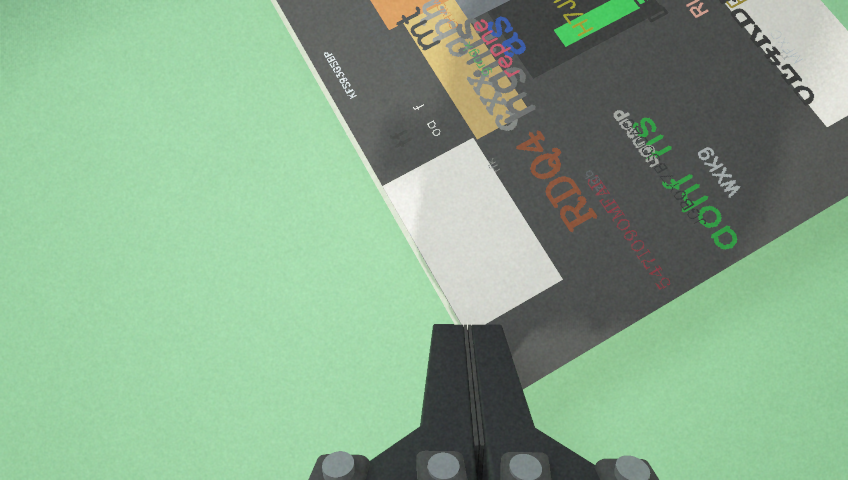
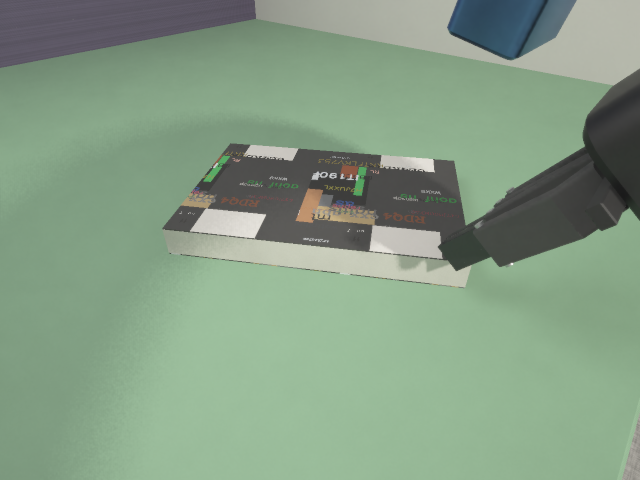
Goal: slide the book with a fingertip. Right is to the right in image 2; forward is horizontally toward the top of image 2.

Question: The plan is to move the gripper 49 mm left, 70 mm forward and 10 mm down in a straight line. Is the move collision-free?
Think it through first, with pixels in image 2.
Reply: Path of the gripper's tip: (452, 252) to (359, 202)
Height above the table: 30 mm to 20 mm
After 22 mm, a finger hits the book at (431, 250).
Answer: No
